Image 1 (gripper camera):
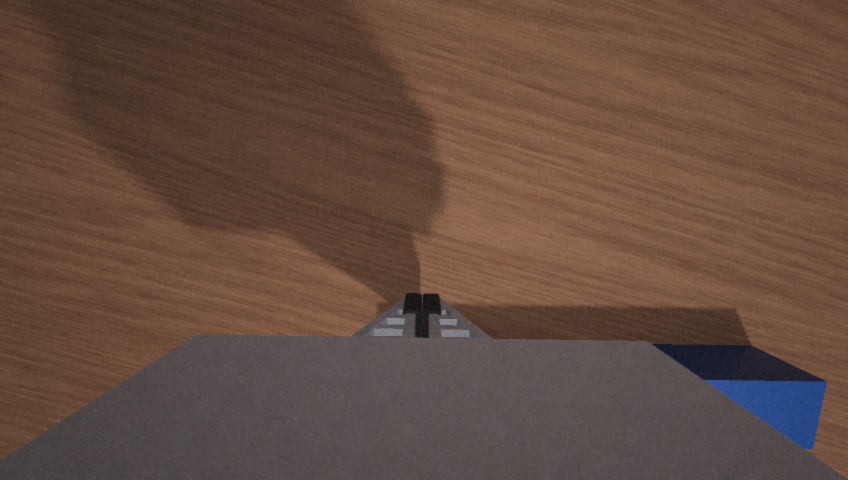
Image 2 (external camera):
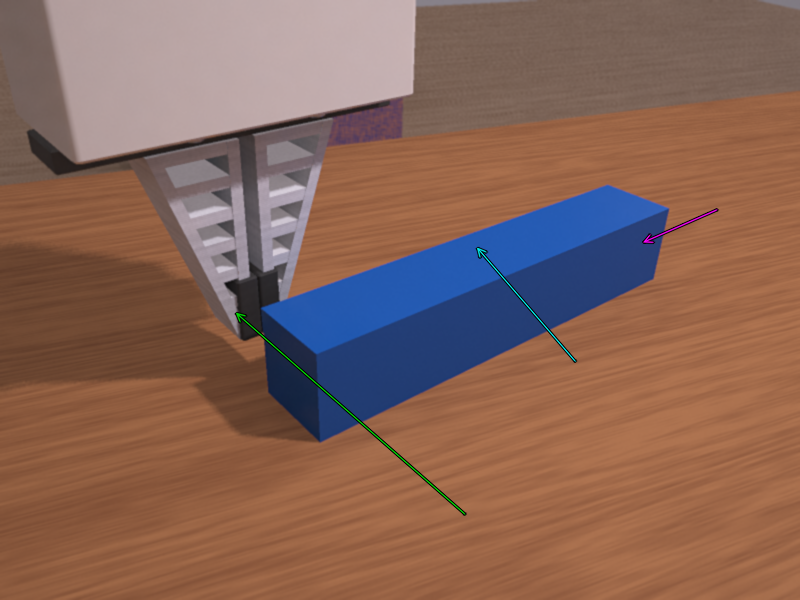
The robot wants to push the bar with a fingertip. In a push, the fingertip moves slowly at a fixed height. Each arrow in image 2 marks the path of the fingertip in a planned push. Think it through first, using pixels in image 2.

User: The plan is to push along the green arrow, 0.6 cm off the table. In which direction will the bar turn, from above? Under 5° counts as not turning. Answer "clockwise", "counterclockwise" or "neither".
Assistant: Center of mass: (489, 291)
Path: (464, 513) to (236, 313)
Looking along the push, its line passes 6.7 cm left of the center of mass.
Pushing on the left turns it clockwise.
Answer: clockwise
